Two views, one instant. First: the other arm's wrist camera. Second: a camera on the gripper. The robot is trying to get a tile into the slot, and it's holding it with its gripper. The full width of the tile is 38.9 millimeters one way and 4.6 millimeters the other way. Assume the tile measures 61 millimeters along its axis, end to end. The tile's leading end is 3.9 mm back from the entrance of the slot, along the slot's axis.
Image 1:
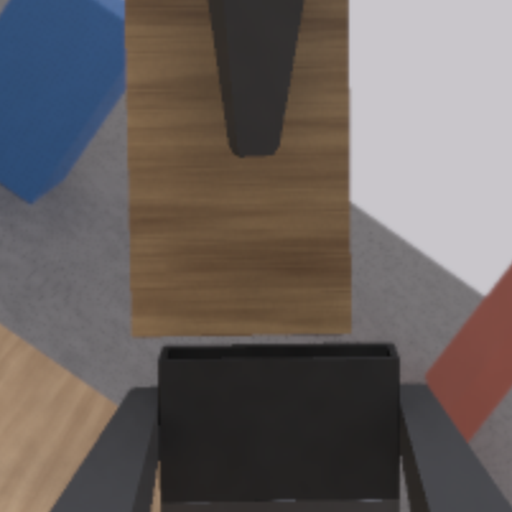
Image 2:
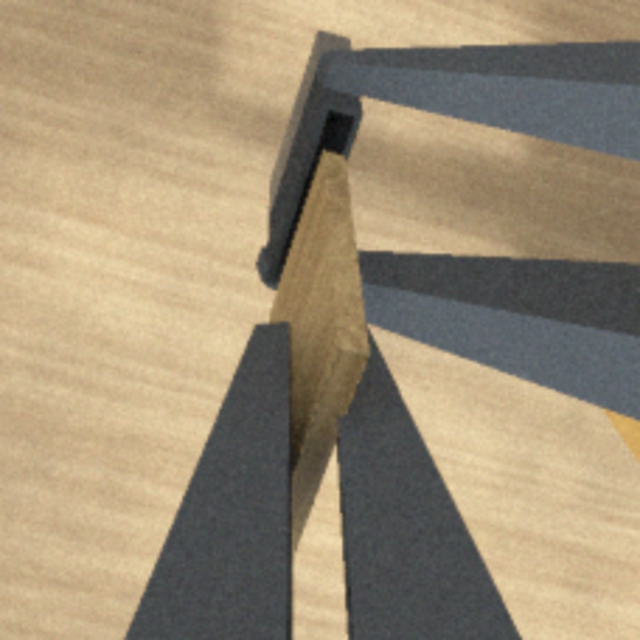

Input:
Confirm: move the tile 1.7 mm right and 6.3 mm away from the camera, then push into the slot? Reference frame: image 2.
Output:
Not yet. That move goes the wrong way. Move the tile 1.7 mm right and 6.3 mm toward the camera. Then slide it straight in.

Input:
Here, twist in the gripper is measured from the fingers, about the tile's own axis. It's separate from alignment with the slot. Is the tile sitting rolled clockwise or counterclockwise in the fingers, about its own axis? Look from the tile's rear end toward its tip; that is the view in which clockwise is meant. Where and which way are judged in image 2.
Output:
Clockwise
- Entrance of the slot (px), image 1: [278, 352]
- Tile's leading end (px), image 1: [242, 331]
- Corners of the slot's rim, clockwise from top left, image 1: [169, 348], [387, 345], [391, 356], [165, 359]
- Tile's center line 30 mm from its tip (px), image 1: [239, 165]
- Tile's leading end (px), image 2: [306, 237]
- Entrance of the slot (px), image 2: [313, 199]
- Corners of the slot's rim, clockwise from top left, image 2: [328, 109], [355, 116], [298, 284], [273, 278]
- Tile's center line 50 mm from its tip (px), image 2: [311, 410]
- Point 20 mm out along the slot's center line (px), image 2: [315, 253]
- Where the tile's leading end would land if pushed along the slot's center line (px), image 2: [305, 227]
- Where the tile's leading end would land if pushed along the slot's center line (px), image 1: [242, 353]
